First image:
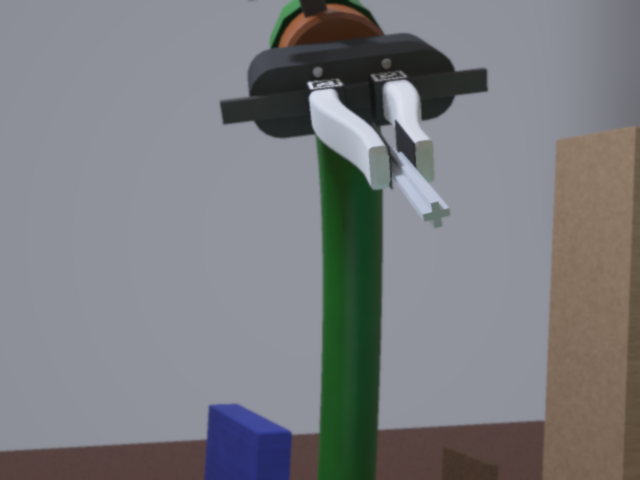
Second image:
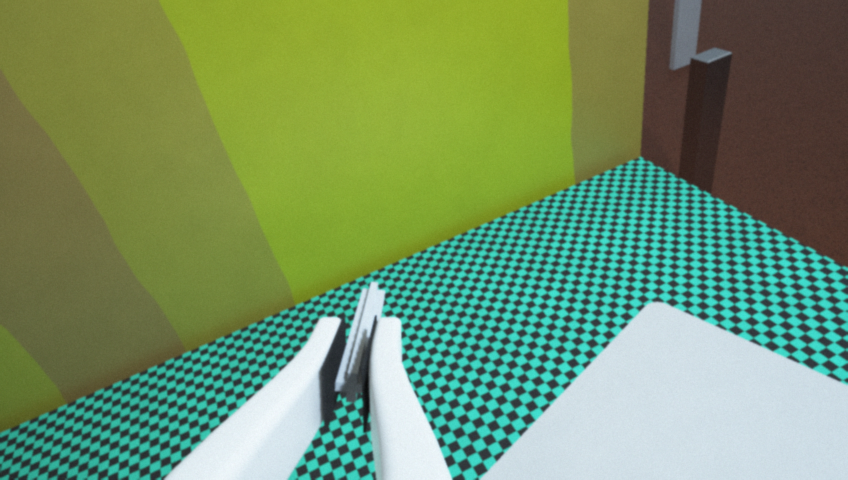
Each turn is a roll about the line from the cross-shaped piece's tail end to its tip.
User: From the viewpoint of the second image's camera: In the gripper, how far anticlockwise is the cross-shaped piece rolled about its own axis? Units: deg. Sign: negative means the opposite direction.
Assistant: -6
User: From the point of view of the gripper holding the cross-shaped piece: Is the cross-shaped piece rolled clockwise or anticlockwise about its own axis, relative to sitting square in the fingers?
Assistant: Clockwise
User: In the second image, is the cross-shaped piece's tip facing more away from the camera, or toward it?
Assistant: Away
